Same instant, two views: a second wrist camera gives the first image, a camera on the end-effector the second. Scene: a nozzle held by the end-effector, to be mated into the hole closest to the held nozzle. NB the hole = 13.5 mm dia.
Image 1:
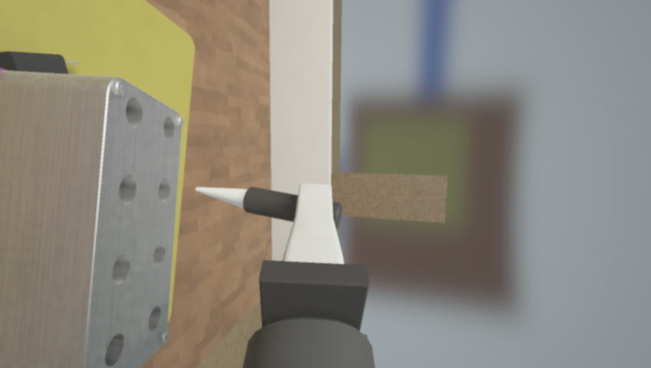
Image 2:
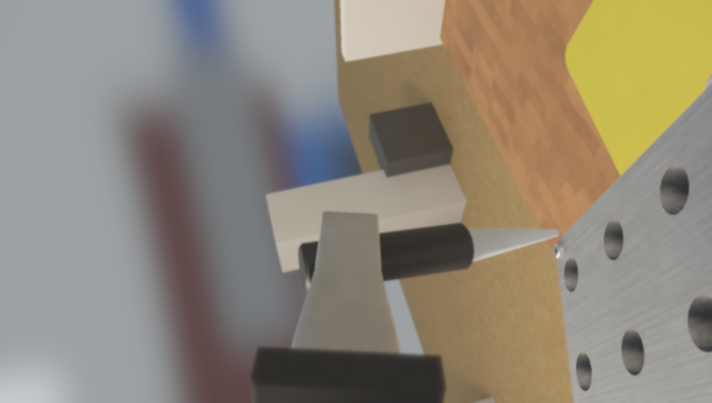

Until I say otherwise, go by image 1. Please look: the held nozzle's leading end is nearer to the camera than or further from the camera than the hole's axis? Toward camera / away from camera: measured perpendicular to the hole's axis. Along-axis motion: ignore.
Further
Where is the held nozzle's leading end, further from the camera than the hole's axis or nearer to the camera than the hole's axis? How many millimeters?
Further, 2 mm
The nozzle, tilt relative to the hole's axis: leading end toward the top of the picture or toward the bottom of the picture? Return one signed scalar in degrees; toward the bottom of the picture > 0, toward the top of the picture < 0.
-7
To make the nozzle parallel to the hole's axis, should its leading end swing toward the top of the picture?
No
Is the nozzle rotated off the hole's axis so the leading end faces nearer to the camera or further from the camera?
Further
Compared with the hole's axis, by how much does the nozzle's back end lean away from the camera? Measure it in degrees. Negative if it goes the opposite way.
-14
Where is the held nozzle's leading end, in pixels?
(196, 189)
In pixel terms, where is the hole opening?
(164, 190)
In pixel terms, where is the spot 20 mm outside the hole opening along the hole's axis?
(199, 192)
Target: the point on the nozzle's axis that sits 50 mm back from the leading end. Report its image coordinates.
(277, 204)
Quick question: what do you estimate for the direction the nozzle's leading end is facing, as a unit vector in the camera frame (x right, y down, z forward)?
[-0.96, -0.16, 0.23]
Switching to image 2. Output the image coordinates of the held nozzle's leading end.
(557, 232)
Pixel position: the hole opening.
(613, 239)
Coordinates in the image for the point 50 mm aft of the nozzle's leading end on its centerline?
(413, 252)
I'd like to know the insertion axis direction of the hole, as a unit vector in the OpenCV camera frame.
[1.00, 0.05, 0.02]
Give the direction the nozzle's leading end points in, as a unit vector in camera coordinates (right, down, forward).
[0.97, -0.11, 0.23]
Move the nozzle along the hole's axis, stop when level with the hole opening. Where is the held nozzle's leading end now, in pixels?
(609, 235)
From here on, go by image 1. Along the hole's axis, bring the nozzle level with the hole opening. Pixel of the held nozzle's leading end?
(166, 187)
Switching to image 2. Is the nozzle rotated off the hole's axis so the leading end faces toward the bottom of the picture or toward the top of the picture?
Up
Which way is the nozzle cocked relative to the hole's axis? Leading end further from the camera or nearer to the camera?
Further
